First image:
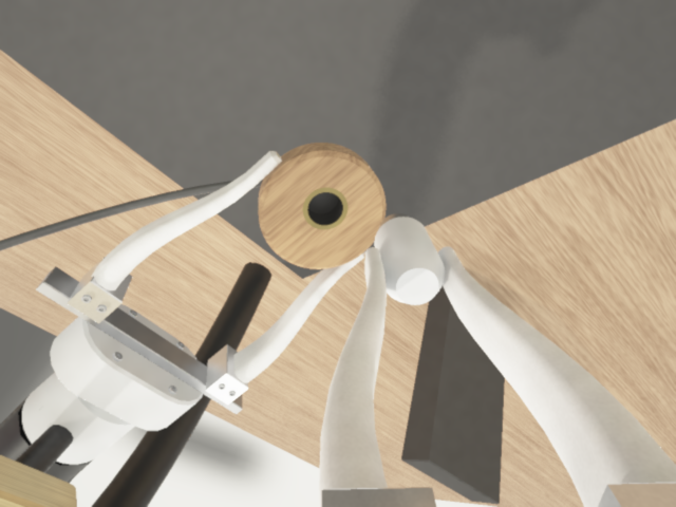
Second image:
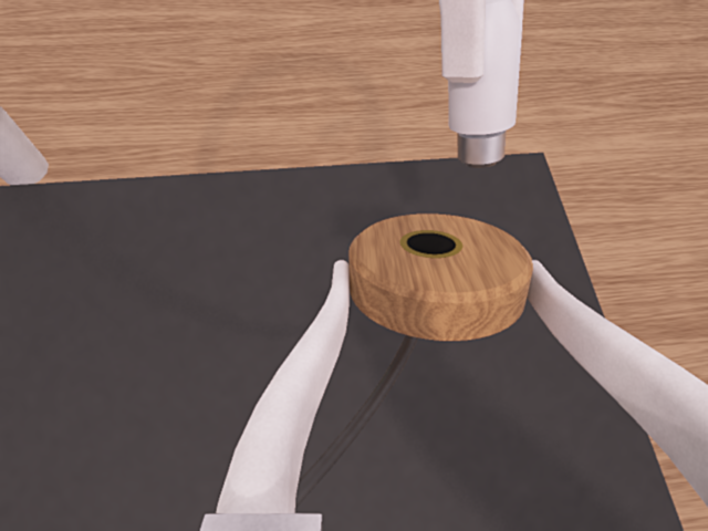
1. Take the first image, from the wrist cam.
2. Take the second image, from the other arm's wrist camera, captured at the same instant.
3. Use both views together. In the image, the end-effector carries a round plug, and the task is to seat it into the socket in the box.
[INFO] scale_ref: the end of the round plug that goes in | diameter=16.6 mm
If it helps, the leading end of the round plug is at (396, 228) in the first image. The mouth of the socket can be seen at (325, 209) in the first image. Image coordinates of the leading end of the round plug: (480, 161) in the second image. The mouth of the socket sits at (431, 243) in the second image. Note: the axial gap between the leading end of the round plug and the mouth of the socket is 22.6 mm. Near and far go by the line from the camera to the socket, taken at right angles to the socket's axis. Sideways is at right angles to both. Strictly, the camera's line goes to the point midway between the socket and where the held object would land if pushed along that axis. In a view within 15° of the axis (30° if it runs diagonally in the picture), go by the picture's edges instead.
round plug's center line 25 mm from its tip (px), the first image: (405, 253)
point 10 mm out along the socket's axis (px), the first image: (328, 217)
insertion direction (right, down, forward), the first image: [-0.17, -0.50, 0.85]
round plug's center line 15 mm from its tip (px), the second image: (481, 120)
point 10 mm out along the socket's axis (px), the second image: (433, 216)
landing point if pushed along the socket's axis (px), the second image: (472, 218)
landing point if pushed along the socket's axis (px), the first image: (383, 208)
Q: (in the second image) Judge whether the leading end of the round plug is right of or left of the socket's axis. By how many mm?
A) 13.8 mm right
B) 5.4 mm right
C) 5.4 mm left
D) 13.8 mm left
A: A
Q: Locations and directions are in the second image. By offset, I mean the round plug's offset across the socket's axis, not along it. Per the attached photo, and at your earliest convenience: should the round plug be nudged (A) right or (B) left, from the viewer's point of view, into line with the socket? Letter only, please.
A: B
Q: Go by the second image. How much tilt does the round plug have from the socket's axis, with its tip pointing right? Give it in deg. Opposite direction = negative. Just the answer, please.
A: +6
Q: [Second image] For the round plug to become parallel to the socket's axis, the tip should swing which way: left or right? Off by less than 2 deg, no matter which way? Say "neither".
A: left
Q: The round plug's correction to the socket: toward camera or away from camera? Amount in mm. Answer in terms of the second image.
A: Toward camera, 25.4 mm.
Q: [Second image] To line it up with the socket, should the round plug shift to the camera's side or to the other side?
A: the camera's side
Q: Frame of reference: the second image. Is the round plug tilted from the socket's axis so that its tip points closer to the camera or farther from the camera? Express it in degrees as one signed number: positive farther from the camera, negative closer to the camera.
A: +6
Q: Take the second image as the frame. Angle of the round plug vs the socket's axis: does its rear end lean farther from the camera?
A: no
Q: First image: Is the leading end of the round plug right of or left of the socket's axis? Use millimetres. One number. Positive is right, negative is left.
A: +25.2
